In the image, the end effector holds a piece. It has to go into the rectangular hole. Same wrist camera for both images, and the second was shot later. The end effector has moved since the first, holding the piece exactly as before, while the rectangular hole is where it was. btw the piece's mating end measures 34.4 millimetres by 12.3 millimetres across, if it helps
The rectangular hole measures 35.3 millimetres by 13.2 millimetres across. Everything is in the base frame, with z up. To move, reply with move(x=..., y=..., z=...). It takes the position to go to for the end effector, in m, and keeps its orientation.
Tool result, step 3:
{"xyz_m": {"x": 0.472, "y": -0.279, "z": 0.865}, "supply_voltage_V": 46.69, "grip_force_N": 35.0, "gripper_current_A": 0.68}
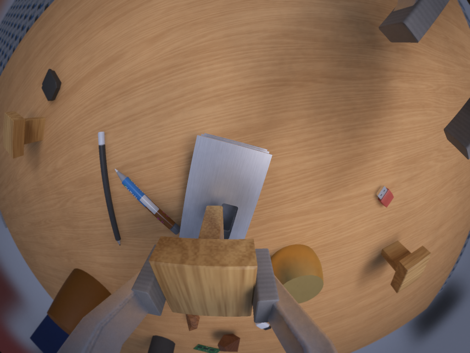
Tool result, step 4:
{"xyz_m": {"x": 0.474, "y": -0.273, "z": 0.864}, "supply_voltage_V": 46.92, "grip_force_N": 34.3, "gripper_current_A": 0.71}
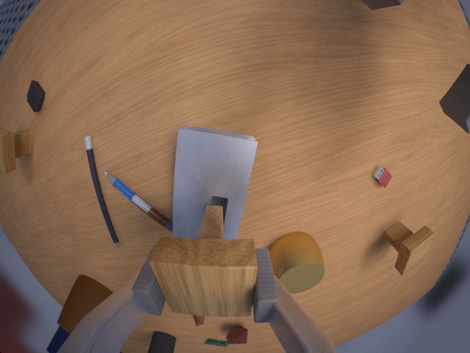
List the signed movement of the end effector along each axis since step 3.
{"x": 0.002, "y": 0.006, "z": -0.001}
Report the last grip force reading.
34.3 N
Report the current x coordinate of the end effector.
0.474 m
